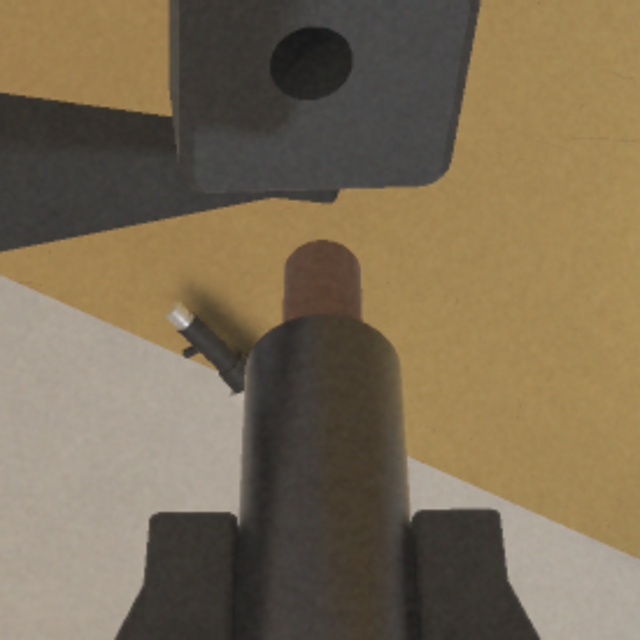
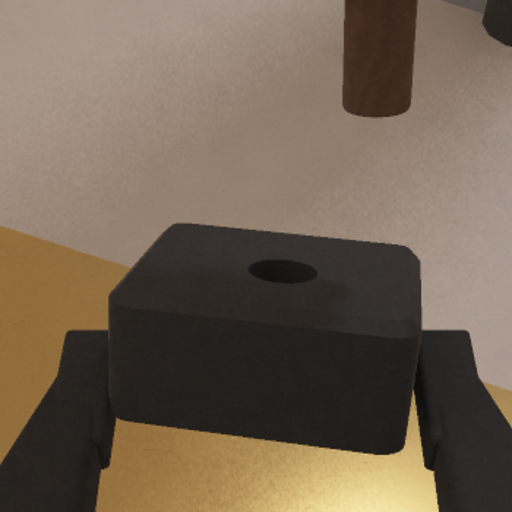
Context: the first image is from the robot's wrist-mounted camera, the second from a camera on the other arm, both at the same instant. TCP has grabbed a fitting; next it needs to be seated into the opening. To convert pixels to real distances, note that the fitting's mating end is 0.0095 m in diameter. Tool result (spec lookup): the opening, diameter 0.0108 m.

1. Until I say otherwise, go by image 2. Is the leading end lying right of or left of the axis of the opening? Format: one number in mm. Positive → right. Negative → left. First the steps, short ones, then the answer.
Leading end at (376, 107), opening at (282, 271)
Gap along the axis ≈ 25.9 mm
Pushed straight in, it lands at (356, 282)
Its miss has a component of 74.3 px right
Scale that way ≈ 6.56 px/mm
Offset = 74.3 / 6.56 = 11.3 mm
Answer: 11.3
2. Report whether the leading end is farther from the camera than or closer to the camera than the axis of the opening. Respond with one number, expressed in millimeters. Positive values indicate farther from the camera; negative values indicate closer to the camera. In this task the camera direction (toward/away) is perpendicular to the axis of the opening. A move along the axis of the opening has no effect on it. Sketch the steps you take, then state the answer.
Image 2: leading end at (376, 107), opening at (282, 271)
Image 1: leading end at (322, 269), opening at (311, 64)
Let g be the gap along the axis, d the offset away from image 2's camera, and s the offset to the right in image 2
s ≈ 11.3 mm
In image 2 it looks 23.6 mm out along the axis: 0.94 g + 0.34 d - 0.01 s = 23.6
In image 1 it looks -4.4 mm across the axis (right is positive): 0.98 d - 0.21 s = -4.4
Solving: g = 26.0 mm, d = -2.1 mm
Answer: -2.1
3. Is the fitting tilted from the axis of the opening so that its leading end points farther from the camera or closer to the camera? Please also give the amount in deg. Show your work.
If it were straight, the fitting would be seen about 81° from end-on
It's seen about 73° from end-on
Its tail end leans 81 - 73 = 8° closer to the camera, so its leading end points farther from the camera
Answer: 8° farther
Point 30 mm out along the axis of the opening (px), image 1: (347, 217)
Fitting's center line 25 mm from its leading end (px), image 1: (323, 408)
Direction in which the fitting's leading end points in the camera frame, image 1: [0.00, -0.75, 0.66]
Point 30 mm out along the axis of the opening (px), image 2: (298, 69)
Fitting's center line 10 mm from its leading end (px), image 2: (379, 33)
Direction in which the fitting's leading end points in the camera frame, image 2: [0.04, 0.84, 0.53]
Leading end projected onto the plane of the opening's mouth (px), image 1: (294, 139)
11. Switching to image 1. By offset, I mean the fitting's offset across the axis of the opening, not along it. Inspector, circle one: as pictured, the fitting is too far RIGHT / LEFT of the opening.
Left
